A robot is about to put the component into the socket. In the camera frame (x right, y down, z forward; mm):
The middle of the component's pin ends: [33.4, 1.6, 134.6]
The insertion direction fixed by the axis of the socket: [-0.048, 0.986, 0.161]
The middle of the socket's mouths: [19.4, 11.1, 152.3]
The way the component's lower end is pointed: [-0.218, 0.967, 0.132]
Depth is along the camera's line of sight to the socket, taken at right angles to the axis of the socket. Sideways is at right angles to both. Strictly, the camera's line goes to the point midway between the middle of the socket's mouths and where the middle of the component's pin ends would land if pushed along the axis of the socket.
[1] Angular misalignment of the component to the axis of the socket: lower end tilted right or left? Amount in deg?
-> left, 9°
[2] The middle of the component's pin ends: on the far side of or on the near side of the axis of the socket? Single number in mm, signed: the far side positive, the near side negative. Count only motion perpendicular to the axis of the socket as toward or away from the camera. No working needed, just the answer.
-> -13.1
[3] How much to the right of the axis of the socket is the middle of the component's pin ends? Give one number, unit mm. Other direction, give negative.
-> 16.3
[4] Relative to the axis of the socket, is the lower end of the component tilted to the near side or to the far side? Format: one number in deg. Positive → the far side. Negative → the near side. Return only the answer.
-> -3
